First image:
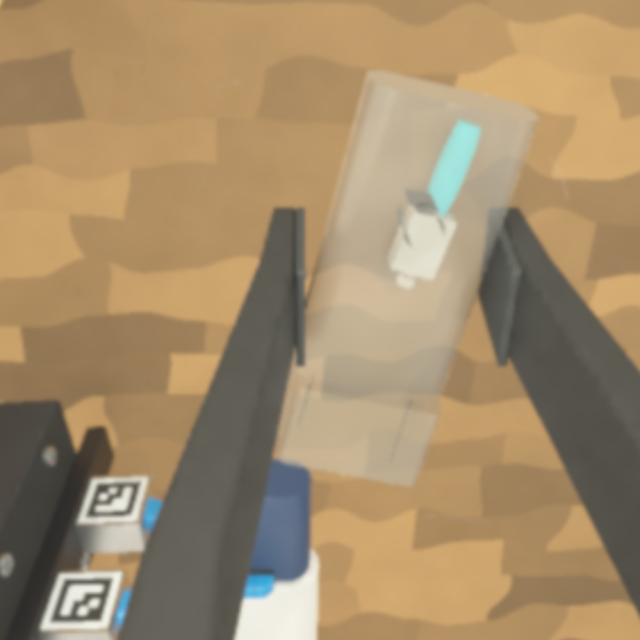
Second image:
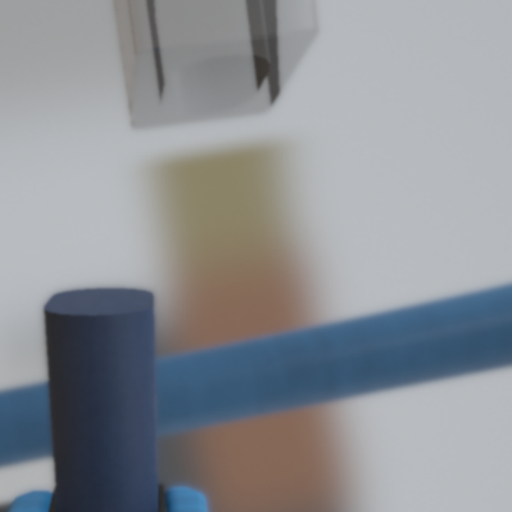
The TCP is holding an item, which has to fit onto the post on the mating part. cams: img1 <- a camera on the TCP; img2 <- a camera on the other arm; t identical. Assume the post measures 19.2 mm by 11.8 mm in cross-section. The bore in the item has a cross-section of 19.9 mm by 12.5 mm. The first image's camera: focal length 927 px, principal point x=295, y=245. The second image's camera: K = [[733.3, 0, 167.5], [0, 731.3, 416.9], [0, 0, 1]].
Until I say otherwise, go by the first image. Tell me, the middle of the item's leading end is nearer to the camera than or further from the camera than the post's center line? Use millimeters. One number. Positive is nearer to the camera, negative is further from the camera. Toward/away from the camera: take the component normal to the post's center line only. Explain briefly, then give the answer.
The first image: leading end at x=343, y=444, post at x=268, y=477
The second image: leading end at x=213, y=88, post at x=101, y=299
Let g be the gap along the axis, d the offset away from the first image's camera, and s the offset to the right in the first image
s ≈ 15.7 mm
In the first image it looks 5.9 mm out along the axis: 0.72 g + 0.7 d - 0.04 s = 5.9
In the second image it looks 14.7 mm across the axis (right is positive): -1.0 d + 0.02 s = 14.7
Solving: g = 23.1 mm, d = -14.4 mm
=> 14.4
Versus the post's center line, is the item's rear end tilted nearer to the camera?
no
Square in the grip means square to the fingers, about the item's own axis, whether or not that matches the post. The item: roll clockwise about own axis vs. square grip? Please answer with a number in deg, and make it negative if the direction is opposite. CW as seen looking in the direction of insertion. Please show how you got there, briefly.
Across its leading end, its midline runs from x=276, y=432 to x=409, y=457
Square in the fingers, that would run from x=276, y=431 to x=409, y=457
So it's rolled about 1° anticlockwise
=> -1
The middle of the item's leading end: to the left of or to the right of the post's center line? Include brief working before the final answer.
Leading end at x=343, y=444, post at x=268, y=477
Gap along the axis ≈ 23.1 mm
Pushed straight on, it lands at x=340, y=527
Its miss has a component of 72.4 px to the right
Scale that way ≈ 4.6 px/mm
Offset = 72.4 / 4.6 = 15.7 mm
=> right
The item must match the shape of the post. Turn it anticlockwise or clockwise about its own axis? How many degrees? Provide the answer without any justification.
clockwise, 4 deg
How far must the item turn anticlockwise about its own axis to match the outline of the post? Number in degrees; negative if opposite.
-4
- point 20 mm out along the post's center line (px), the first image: x=267, y=408
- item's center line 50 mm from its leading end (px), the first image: x=414, y=216
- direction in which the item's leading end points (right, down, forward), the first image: [-0.23, 0.89, 0.39]
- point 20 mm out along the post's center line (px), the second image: x=93, y=104
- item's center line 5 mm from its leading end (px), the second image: x=207, y=46
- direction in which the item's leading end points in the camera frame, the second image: [0.14, 0.99, 0.10]
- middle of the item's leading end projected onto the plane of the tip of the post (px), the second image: x=211, y=278
